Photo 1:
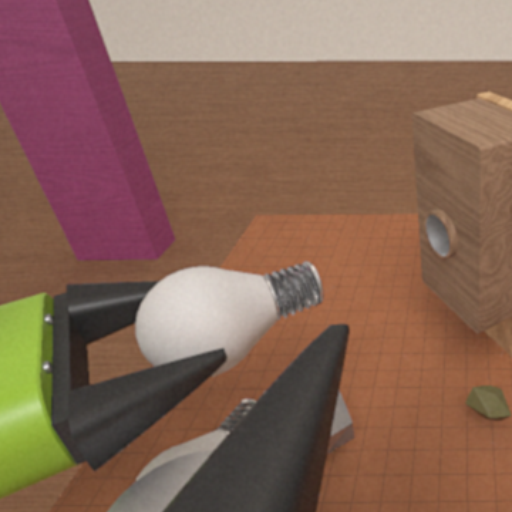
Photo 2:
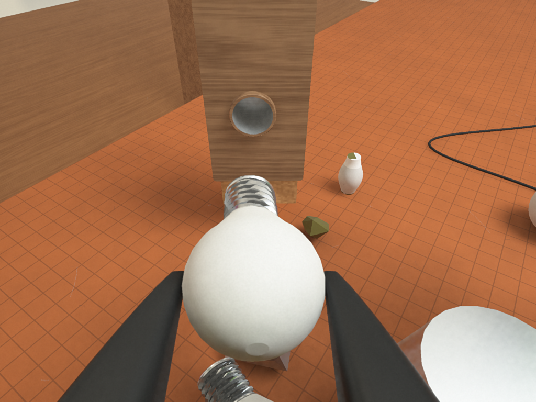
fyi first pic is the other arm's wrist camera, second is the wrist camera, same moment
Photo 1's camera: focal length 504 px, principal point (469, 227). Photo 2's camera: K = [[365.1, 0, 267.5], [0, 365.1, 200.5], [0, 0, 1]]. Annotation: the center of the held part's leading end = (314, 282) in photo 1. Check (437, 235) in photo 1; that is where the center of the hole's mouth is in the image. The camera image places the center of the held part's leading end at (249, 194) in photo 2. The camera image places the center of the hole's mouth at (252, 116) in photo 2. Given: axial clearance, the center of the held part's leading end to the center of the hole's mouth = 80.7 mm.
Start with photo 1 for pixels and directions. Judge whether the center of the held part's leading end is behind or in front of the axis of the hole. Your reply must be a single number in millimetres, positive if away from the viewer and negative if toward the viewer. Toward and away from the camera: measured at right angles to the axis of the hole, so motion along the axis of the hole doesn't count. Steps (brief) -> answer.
Photo 1: leading end at (314, 282), hole at (437, 235)
Photo 2: leading end at (249, 194), hole at (252, 116)
Let g be the gap along the axis, d the offset away from photo 1's camera, and s the offset downward in photo 1
s ≈ 0.9 mm
In photo 1 it looks 72.8 mm out along the axis: 0.9 g + 0.44 d = 72.8
In photo 2 it looks 0.0 mm across the axis (right is positive): -0.77 d + 0.64 s = 0.0
Solving: g = 80.5 mm, d = 0.7 mm
So: 0.7

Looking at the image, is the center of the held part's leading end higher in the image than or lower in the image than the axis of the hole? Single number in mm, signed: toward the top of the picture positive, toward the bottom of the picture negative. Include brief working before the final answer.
Leading end at (314, 282), hole at (437, 235)
Gap along the axis ≈ 80.7 mm
Pushed straight in, it lands at (437, 236)
Its miss has a component of 1.4 px toward the bottom of the picture
Scale that way ≈ 1.58 px/mm
Offset = 1.4 / 1.58 = 0.9 mm
So: -0.9

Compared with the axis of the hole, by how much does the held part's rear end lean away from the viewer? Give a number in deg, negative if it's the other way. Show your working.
If it were straight, the held part would be seen about 78° from end-on
It's seen about 74° from end-on
Its rear end leans 78 - 74 = 4° toward the viewer, so its leading end points away from the viewer
So: -4
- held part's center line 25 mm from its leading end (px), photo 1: (269, 298)
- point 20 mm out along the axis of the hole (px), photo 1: (410, 245)
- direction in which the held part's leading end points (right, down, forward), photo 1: [0.78, -0.27, 0.56]
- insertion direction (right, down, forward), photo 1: [0.81, -0.30, 0.50]
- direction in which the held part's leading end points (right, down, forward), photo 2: [-0.07, -0.61, 0.79]
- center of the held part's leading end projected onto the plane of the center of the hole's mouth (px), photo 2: (252, 118)
